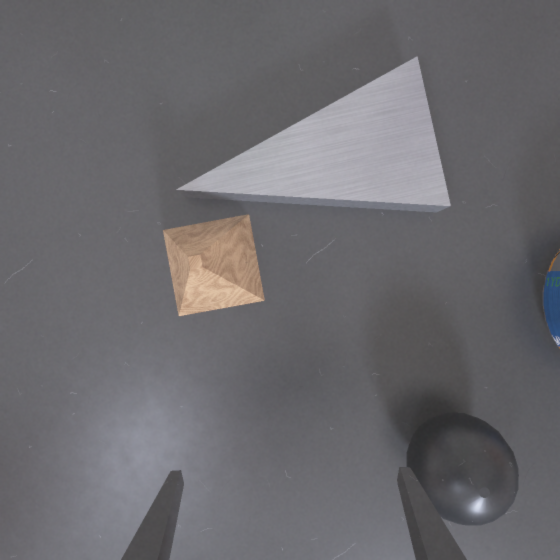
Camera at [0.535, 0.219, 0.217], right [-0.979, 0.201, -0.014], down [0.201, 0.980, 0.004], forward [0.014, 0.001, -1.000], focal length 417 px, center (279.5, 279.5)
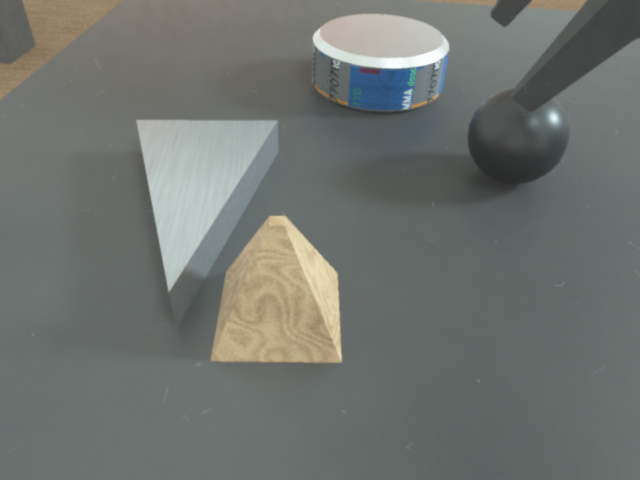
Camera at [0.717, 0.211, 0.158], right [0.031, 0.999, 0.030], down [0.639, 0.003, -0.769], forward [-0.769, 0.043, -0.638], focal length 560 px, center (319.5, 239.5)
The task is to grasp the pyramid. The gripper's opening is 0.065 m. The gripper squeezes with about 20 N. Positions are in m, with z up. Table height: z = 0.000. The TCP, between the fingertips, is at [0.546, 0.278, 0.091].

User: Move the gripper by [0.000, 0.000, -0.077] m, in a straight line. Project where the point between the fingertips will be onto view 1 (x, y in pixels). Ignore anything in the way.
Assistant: [288, 400]

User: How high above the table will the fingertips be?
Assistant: 0.015 m

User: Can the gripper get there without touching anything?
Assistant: Yes
